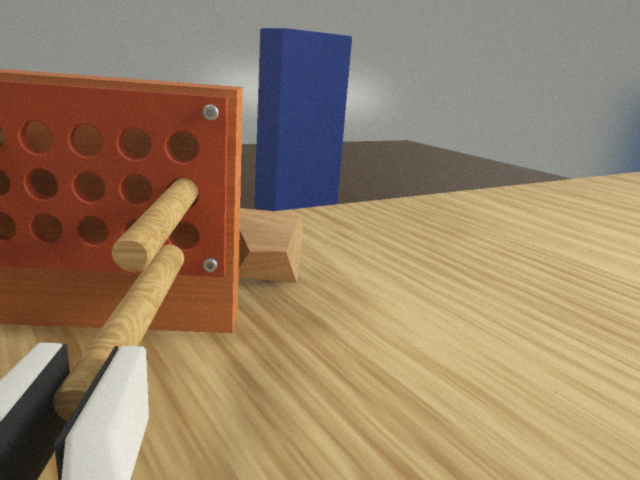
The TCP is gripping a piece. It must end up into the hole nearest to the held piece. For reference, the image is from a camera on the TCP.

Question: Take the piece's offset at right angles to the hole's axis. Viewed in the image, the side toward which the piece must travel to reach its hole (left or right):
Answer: Right
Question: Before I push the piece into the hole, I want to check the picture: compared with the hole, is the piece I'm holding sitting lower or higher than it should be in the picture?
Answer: lower
